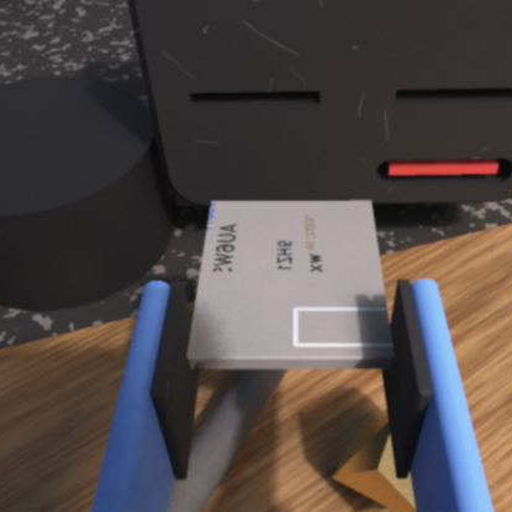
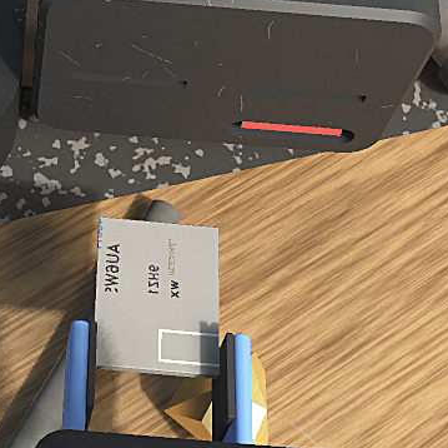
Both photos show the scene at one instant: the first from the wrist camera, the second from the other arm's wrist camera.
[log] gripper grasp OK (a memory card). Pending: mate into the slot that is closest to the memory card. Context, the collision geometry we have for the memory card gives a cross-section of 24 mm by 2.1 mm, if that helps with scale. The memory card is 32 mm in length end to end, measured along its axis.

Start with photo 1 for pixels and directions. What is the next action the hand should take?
Tilt the memory card's rear end 3° away from the viewer, pivoting on its leading end. Move the memory card 6.6 mm to the left and 2.1 mm away from the viewer. Then push it straight in.
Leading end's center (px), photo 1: (291, 206)
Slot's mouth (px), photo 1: (255, 99)
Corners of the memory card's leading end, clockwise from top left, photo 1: (211, 200), (371, 199), (369, 211), (212, 212)
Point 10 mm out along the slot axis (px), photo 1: (253, 128)
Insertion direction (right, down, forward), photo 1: [0.00, -0.80, 0.60]
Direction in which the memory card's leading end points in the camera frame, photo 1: [0.01, -0.76, 0.65]
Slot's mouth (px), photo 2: (129, 80)
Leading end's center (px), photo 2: (158, 224)
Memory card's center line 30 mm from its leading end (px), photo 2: (155, 362)
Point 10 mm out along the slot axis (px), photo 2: (128, 119)
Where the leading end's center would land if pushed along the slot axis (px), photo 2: (161, 78)
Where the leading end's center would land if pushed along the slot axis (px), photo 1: (290, 89)
